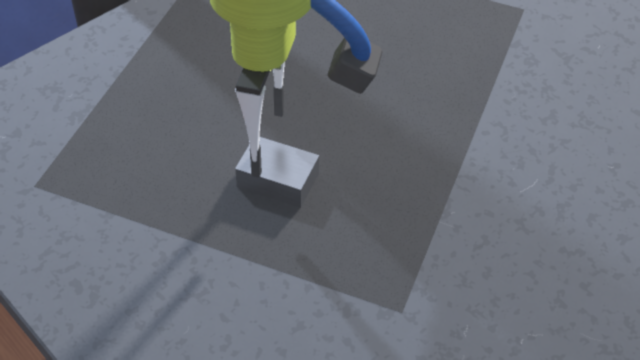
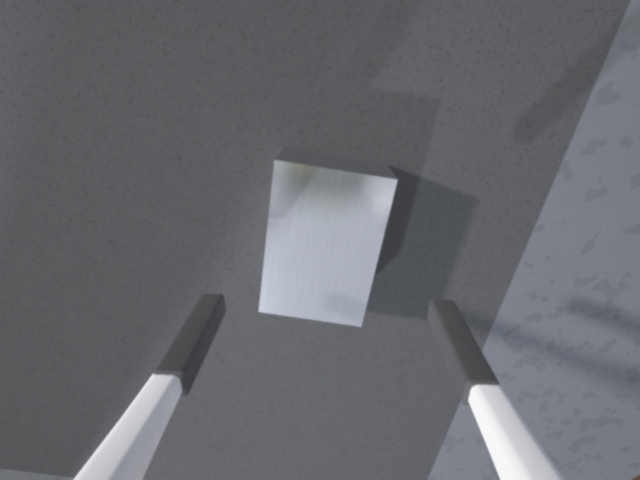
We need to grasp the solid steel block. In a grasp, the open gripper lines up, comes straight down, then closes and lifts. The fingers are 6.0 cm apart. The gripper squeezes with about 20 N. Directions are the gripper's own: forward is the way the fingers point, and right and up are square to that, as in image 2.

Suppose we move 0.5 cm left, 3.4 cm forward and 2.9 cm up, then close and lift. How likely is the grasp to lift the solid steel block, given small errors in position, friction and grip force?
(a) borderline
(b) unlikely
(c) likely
c

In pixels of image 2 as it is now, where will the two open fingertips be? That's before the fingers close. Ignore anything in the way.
[228, 178] and [399, 181]
